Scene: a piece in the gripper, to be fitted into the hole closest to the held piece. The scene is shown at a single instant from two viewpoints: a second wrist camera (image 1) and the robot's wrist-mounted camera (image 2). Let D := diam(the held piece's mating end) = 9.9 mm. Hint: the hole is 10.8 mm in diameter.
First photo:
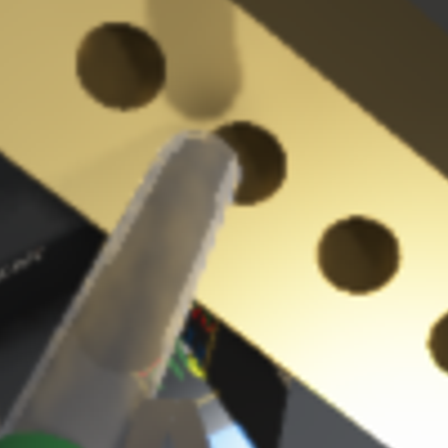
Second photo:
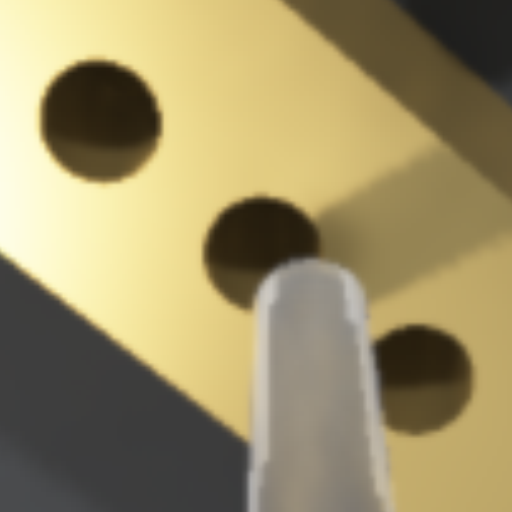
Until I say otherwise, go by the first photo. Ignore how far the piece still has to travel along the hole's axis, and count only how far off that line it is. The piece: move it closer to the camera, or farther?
Farther

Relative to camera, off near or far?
Near

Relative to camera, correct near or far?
Far

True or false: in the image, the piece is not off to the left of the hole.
False

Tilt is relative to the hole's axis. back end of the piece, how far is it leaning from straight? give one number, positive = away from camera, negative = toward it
-2°

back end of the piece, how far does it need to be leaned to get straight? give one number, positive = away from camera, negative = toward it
+2°

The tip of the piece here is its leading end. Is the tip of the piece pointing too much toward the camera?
No

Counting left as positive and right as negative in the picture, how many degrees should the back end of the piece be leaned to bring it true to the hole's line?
-2°

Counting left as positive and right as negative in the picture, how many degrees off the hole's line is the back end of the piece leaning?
2°
